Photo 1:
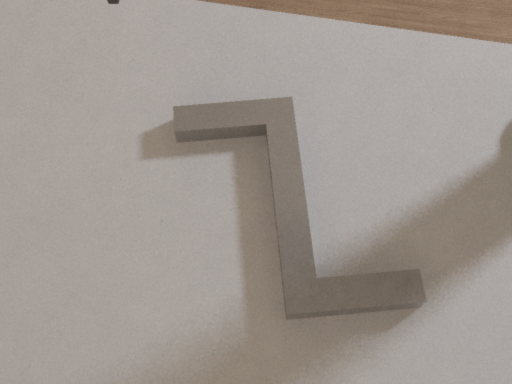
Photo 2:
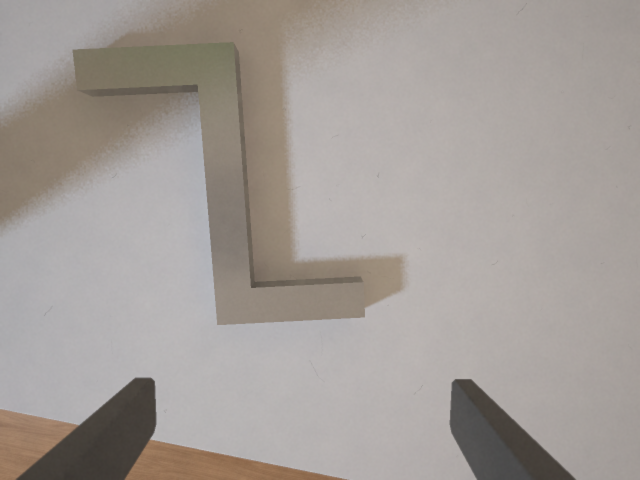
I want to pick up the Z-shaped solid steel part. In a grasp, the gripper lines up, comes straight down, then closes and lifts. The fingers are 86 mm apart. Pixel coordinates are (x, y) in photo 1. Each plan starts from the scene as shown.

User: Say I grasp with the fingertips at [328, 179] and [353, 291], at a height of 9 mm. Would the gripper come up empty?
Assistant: Yes

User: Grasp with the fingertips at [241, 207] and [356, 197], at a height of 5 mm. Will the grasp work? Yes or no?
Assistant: Yes

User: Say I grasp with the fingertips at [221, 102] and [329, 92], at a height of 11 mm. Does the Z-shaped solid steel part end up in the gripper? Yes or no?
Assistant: No

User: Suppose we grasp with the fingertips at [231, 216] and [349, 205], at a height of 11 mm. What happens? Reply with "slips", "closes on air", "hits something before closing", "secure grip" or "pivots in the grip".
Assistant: secure grip

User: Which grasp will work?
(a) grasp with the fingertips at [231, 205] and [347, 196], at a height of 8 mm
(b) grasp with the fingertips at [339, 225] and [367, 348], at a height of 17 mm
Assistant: (a)

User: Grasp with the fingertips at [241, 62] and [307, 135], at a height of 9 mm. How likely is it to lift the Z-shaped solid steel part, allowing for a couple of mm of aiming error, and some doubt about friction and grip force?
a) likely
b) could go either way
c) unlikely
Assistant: c
